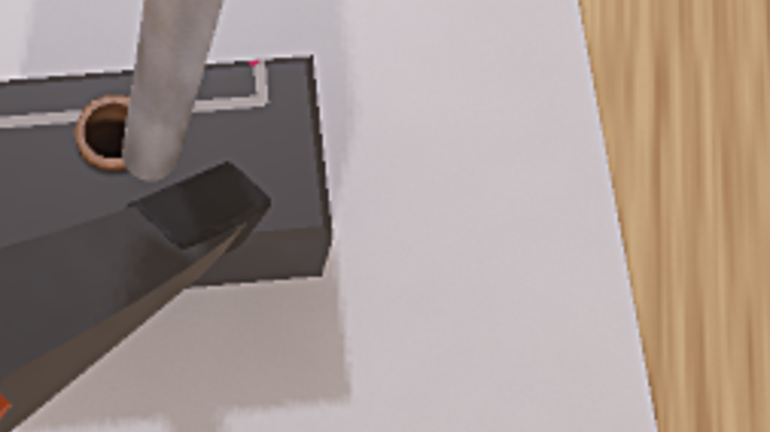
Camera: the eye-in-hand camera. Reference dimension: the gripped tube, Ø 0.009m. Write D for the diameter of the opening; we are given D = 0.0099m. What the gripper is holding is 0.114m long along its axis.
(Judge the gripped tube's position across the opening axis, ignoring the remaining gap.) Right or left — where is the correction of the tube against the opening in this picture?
Left
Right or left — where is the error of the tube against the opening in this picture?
Right
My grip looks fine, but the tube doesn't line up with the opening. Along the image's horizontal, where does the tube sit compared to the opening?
To the right of it.
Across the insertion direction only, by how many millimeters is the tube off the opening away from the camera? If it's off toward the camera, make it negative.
-8.9 mm
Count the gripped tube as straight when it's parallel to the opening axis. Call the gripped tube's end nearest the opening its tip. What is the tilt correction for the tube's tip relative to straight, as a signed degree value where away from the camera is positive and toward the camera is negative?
-2°
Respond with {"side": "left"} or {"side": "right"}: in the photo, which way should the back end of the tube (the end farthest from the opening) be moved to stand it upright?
{"side": "left"}
